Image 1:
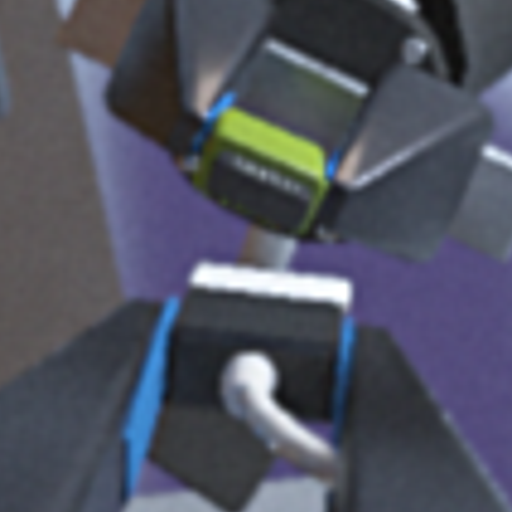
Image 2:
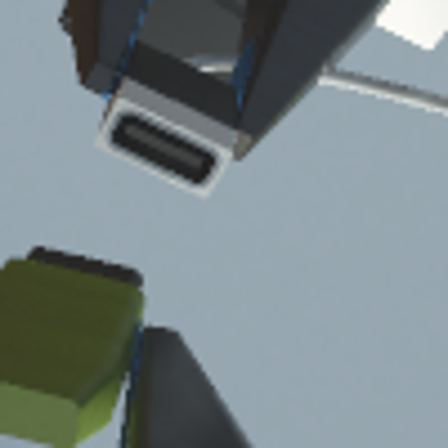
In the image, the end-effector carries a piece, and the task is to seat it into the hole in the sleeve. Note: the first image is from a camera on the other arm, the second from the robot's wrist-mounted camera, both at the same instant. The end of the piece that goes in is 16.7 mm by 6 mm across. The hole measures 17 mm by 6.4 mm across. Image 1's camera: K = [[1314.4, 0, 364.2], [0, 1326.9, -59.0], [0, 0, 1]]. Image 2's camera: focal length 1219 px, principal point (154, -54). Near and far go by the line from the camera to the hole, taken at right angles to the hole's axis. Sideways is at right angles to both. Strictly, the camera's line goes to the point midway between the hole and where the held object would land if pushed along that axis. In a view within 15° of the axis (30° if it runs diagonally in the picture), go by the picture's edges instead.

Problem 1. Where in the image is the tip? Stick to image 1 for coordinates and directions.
(258, 197)
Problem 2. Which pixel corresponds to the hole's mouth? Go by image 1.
(269, 310)
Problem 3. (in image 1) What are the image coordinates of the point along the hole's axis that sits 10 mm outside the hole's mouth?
(276, 287)
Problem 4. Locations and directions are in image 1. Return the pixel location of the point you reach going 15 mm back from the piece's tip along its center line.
(260, 168)
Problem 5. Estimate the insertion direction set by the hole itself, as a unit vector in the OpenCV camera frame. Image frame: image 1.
[-0.03, 0.05, -1.00]
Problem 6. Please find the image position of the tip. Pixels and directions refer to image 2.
(85, 273)
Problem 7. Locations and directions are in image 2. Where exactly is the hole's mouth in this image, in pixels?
(163, 148)
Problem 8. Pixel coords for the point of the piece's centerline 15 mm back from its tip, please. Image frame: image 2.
(53, 341)
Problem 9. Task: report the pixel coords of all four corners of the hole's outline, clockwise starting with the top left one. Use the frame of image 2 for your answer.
(124, 110), (219, 156), (201, 186), (107, 141)
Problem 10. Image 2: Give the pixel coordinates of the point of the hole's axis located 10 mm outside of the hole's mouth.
(156, 181)
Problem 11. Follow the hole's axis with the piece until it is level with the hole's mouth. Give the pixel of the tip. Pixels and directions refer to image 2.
(113, 171)
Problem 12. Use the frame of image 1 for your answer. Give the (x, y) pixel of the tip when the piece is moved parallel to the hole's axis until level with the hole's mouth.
(236, 248)
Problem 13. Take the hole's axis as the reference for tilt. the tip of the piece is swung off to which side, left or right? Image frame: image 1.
right
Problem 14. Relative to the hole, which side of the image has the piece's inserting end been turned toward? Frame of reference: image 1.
Right
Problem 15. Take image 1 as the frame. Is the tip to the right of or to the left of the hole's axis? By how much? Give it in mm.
7.1 mm left
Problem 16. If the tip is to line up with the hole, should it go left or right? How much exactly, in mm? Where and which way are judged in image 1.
7.1 mm right
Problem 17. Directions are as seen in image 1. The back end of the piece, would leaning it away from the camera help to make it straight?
Yes
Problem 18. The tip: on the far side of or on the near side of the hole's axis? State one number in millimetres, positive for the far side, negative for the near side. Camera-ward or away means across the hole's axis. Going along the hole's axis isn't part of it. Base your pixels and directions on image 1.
-6.3
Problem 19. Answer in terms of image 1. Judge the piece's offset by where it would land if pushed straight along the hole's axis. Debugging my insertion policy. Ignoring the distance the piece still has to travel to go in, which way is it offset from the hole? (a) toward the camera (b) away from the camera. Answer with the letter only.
a
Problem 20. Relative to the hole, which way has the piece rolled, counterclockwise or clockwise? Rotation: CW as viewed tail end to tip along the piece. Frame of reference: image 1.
Counterclockwise
